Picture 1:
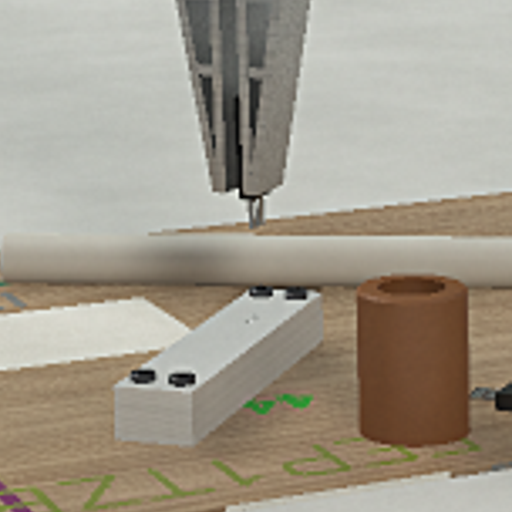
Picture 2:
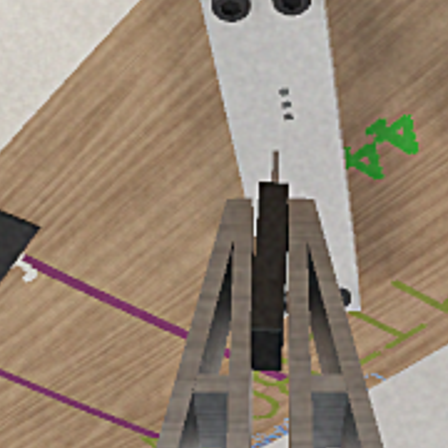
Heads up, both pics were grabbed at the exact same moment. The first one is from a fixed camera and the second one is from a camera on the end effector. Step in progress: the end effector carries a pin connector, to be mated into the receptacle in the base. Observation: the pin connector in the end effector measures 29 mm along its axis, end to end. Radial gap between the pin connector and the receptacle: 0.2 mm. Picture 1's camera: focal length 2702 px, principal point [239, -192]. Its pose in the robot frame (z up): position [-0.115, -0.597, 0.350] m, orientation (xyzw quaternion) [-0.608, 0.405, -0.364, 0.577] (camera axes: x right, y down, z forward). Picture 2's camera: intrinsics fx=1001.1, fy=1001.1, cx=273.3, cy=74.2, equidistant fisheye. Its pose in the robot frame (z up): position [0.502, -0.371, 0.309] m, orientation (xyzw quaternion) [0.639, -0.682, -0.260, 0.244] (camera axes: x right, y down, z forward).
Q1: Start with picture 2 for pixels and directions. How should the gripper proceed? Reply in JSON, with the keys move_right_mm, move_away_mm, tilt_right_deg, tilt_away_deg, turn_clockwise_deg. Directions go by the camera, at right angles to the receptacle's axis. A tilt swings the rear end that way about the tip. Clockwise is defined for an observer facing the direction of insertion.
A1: {"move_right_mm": 1.5, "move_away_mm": 6.5, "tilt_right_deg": 2, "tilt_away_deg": 1, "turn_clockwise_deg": -8}
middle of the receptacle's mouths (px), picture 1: [251, 319]
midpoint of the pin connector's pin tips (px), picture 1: [257, 227]
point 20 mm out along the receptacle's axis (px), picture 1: [249, 226]
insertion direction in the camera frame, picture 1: [0.02, 1.00, 0.07]
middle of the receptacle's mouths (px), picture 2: [286, 105]
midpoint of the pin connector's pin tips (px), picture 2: [276, 166]
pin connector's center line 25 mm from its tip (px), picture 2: [267, 324]
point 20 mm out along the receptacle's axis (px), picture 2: [288, 208]
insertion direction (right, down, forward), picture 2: [0.00, -0.67, 0.75]
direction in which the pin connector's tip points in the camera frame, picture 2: [0.04, -0.65, 0.76]
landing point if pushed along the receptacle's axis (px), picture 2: [275, 71]
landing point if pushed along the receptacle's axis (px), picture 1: [259, 311]
